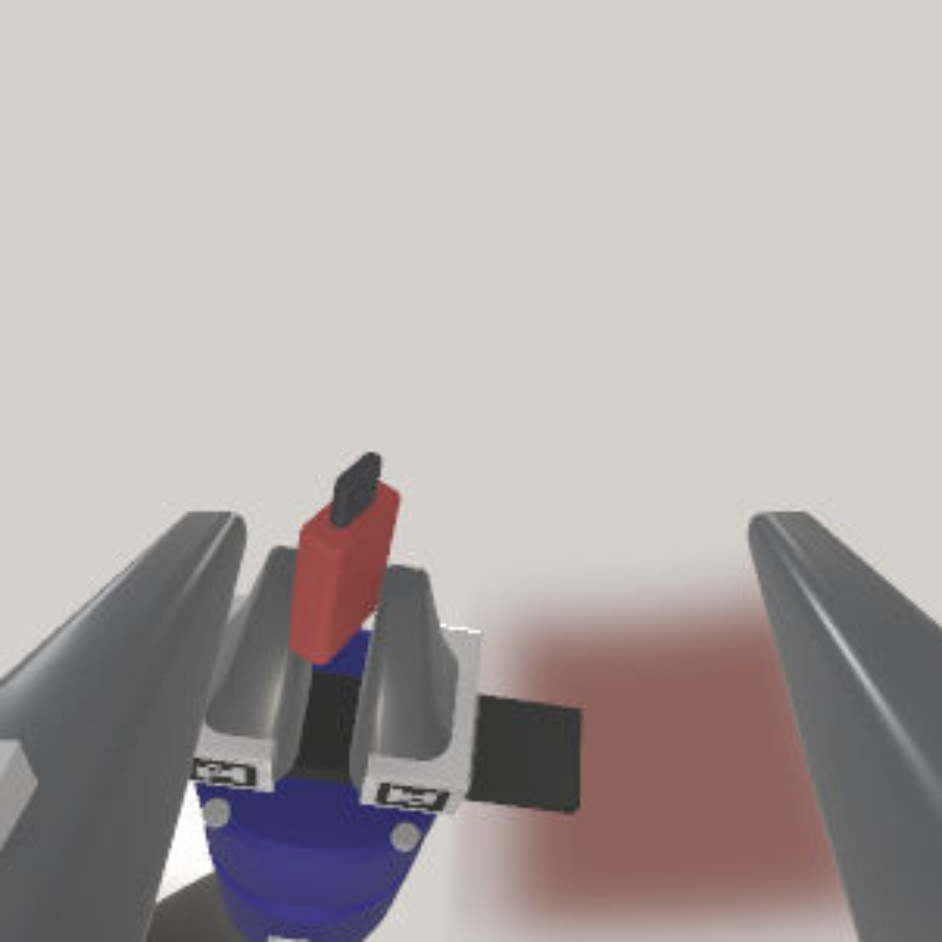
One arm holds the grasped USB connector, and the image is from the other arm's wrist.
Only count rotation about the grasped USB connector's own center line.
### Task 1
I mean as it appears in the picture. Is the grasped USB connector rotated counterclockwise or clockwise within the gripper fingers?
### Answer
clockwise
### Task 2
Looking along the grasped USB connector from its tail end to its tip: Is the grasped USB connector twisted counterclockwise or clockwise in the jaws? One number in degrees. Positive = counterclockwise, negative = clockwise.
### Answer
+26.9
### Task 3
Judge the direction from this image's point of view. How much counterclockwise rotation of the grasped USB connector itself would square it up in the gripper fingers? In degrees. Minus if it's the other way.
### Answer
+26.9
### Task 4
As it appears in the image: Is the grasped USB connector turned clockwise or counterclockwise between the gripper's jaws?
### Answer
clockwise
